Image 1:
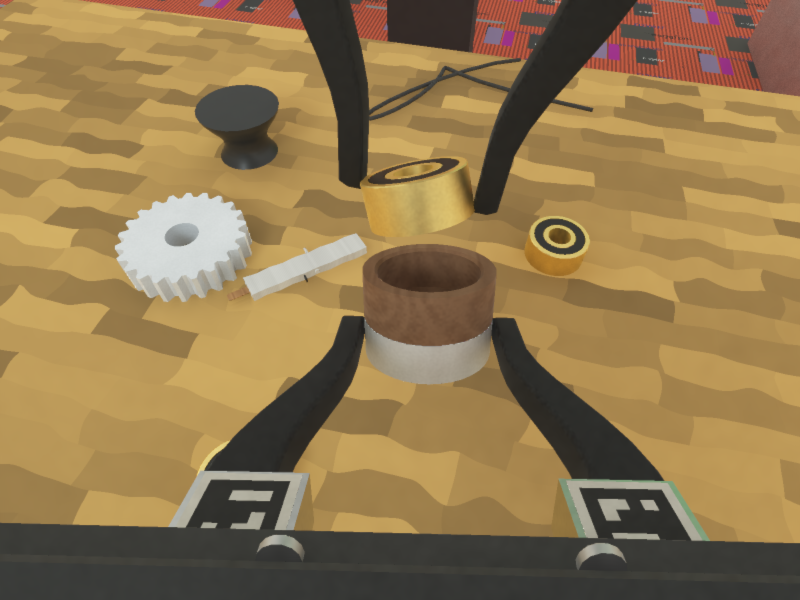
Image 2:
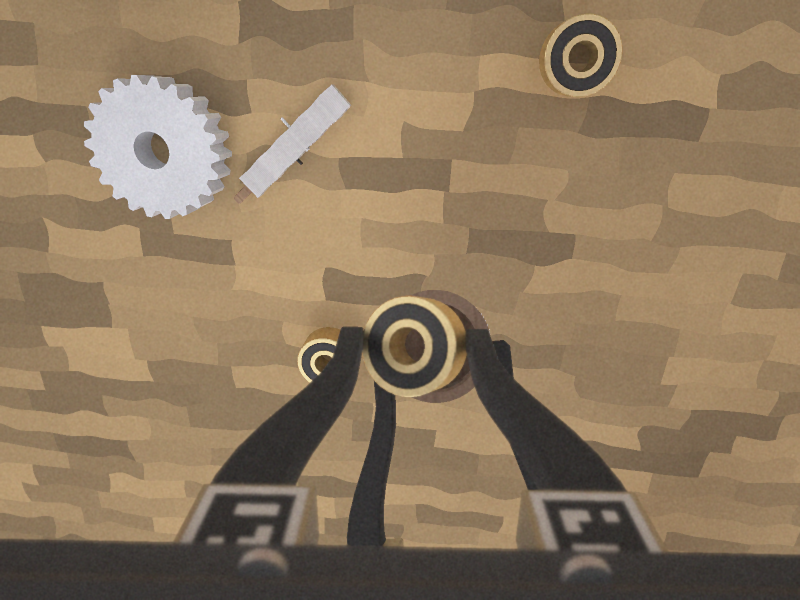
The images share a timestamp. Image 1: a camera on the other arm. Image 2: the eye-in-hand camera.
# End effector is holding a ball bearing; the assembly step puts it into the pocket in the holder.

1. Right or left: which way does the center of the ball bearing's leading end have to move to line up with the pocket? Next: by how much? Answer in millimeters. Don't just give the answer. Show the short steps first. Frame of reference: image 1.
Leading end at [422, 217], pocket at [429, 267]
Gap along the axis ≈ 12.9 mm
Pushed straight in, it lands at [421, 265]
Its miss has a component of 7.6 px left
Scale that way ≈ 3.89 px/mm
Offset = 7.6 / 3.89 = 2.0 mm
Final answer: Right, 2.0 mm
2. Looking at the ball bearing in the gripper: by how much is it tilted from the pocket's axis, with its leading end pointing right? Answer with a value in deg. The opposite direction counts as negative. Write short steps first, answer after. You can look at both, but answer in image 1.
Leading end at [422, 217]
10 mm back along its center line: [414, 177]
If it were straight, that would be at [422, 177]
The difference has a component of 8.3 px left
At about 4.2 px/mm, that's 8.3 / 4.2 = 2.0 mm
Its tail end leans asin(2.0 / 10) = 12° that way, so its leading end points right
Final answer: +12
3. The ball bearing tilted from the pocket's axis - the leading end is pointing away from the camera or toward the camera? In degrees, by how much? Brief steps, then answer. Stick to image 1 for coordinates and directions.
Leading end at [422, 217]
10 mm back along its center line: [414, 177]
If it were straight, that would be at [422, 177]
The difference has a component of 0.3 px away from the camera
At about 1.03 px/mm, that's 0.3 / 1.03 = 0.3 mm
Its tail end leans asin(0.3 / 10) = 2° that way, so its leading end points toward the camera
Final answer: Toward, 2°
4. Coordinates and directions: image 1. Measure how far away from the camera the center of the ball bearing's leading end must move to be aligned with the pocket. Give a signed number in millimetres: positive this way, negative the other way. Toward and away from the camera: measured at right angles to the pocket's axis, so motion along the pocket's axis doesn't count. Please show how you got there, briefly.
Leading end at [422, 217], pocket at [429, 267]
Gap along the axis ≈ 12.9 mm
Pushed straight in, it lands at [421, 265]
Its miss has a component of 1.9 px away from the camera
Scale that way ≈ 1.56 px/mm
Offset = 1.9 / 1.56 = 1.2 mm
Final answer: -1.2
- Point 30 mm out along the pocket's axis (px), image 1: [431, 147]
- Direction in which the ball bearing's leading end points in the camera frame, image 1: [0.20, 0.89, 0.42]
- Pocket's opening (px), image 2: [434, 346]
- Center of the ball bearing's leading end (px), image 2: [421, 344]
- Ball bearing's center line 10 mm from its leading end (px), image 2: [409, 345]
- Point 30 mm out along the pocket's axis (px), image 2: [420, 352]
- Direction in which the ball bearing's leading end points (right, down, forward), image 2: [0.36, 0.05, 0.93]
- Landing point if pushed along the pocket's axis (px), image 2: [427, 342]
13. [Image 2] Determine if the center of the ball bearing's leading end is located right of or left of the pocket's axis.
Left
